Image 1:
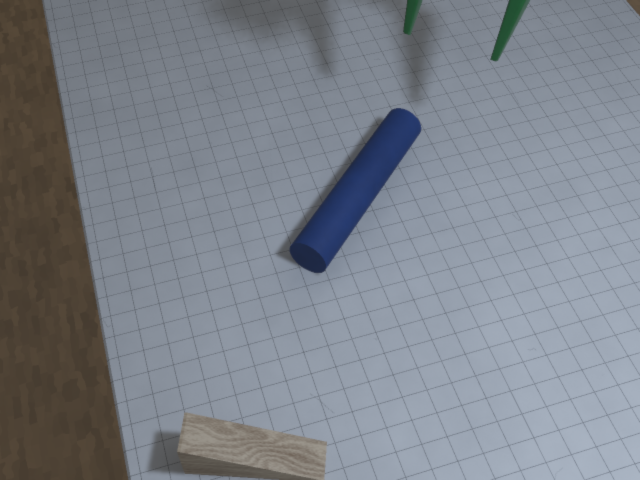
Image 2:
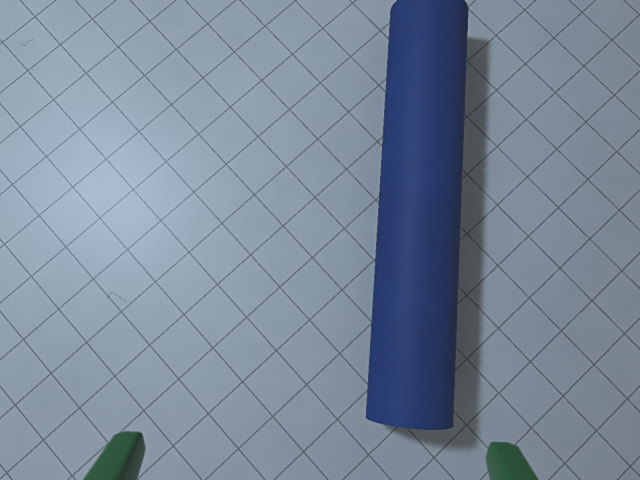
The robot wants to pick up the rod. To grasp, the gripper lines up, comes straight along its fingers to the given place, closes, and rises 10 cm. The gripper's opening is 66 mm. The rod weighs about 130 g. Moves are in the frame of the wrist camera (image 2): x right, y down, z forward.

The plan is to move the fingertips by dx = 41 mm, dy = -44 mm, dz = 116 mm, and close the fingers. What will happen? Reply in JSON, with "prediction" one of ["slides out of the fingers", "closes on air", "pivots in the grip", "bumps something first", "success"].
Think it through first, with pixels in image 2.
Open fingertips: (337, 226) and (499, 230)
Their height above the table: 15 mm
Way in: clear.
The fingers overlap it by 27 mm from their tips.
Width at the pads: 32 mm
Once gripped, the pads press on it head-on.
Weight: about 130 g
Center of mass: (419, 204)
The pads can hold that.
Answer: {"prediction": "success"}
